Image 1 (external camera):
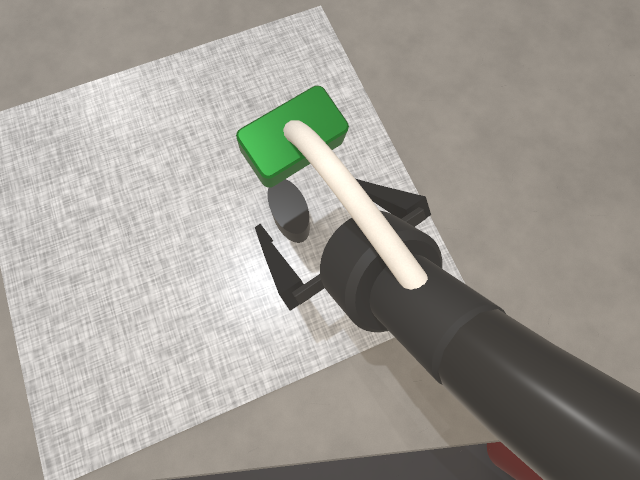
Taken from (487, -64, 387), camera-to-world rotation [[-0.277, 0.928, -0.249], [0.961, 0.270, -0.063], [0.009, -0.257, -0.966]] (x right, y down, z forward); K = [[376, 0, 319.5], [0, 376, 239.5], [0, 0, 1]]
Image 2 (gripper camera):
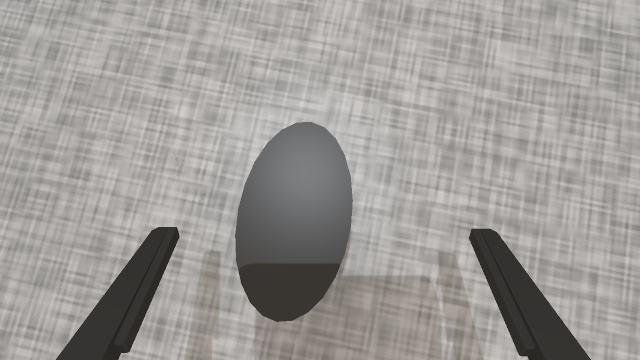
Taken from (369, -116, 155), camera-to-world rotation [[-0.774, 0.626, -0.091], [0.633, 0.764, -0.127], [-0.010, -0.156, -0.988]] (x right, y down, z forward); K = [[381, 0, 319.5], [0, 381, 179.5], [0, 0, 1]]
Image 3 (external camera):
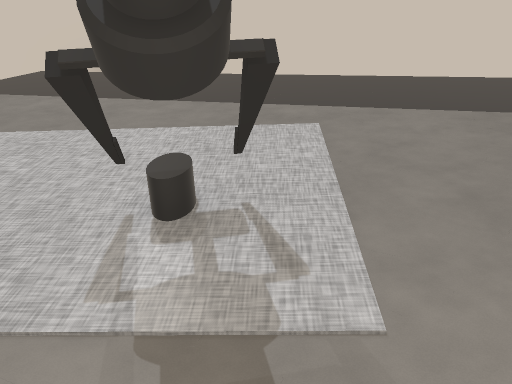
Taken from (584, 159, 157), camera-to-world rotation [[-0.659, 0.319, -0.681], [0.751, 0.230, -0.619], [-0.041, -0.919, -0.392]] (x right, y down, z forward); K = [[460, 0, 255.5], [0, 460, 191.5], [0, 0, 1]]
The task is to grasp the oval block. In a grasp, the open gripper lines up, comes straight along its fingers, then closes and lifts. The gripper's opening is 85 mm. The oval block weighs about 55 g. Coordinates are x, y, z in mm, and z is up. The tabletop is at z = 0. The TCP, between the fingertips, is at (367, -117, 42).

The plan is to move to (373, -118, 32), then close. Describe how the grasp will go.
It's held firmly, and lifts cleanly.
